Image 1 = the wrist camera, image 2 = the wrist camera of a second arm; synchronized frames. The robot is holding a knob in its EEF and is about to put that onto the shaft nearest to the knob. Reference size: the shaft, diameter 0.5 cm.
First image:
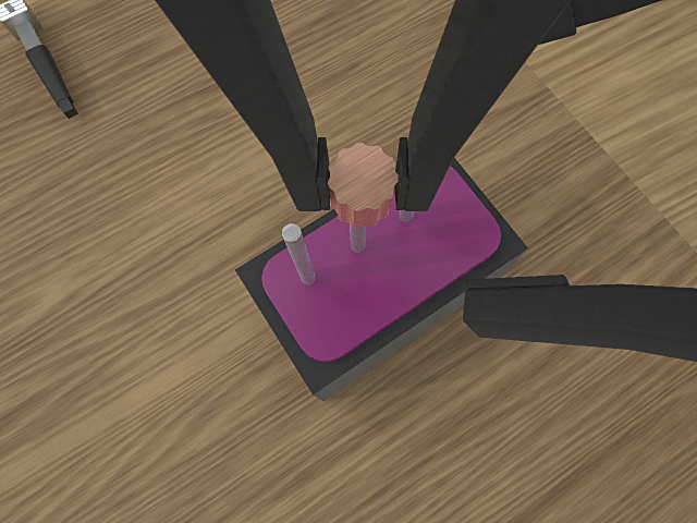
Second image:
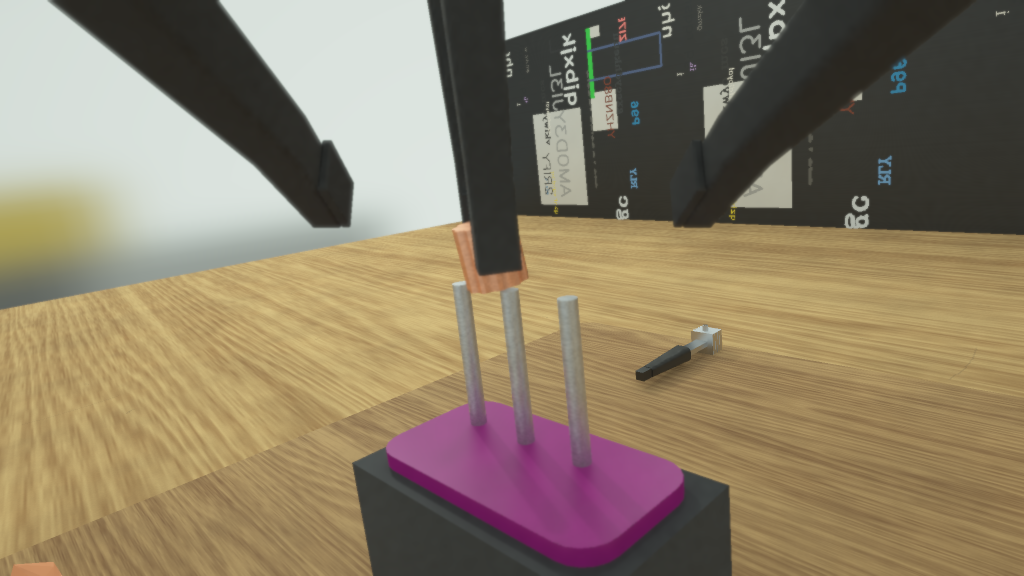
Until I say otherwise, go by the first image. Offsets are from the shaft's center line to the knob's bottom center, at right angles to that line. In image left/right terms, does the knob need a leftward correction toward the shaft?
Yes

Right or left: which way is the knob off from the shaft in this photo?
It's off to the right.

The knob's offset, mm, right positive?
1.3 mm

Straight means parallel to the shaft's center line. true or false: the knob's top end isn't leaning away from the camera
true

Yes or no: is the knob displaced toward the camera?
Yes

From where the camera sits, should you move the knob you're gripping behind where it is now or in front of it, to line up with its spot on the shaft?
Behind
